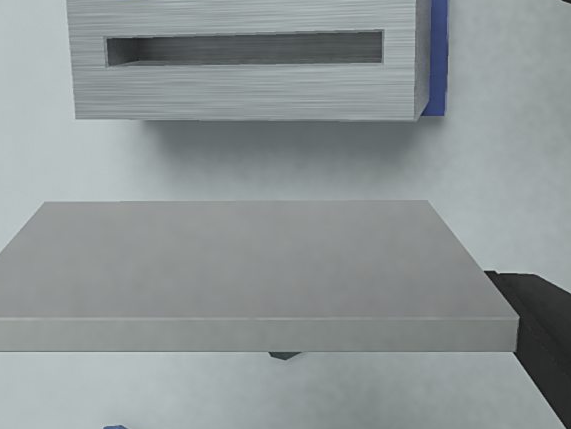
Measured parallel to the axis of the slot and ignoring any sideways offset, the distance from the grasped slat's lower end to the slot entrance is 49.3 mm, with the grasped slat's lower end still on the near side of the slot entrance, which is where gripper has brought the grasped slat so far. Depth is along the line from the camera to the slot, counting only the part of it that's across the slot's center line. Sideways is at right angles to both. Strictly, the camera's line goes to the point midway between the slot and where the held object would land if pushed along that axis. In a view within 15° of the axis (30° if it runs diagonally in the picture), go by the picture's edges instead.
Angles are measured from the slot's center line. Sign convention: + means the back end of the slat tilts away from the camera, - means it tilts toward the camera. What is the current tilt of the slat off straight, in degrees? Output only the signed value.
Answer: -14

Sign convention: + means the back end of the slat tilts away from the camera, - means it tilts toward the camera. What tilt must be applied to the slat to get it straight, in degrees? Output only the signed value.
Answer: +14

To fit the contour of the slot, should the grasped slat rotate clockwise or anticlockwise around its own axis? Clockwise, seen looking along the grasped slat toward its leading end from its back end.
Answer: Anticlockwise

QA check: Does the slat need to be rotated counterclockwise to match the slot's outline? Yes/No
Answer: Yes

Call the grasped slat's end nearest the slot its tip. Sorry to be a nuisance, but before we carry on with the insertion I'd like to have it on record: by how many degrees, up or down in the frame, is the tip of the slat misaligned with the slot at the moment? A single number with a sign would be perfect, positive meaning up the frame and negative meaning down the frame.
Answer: +8°

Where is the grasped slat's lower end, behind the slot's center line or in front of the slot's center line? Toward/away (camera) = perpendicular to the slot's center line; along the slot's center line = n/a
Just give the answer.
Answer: In front

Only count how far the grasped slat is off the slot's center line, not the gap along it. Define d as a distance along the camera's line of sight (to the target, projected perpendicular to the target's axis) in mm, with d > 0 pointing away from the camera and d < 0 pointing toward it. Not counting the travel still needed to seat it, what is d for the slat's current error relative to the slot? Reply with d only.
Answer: -4

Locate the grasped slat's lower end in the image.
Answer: (235, 212)

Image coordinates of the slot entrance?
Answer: (236, 50)

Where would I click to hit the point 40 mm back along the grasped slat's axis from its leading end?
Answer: (229, 328)

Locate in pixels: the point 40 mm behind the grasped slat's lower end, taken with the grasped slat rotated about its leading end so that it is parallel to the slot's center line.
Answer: (117, 312)

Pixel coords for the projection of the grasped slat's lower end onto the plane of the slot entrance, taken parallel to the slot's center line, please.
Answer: (306, 151)

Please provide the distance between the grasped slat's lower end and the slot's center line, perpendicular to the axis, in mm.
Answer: 24 mm
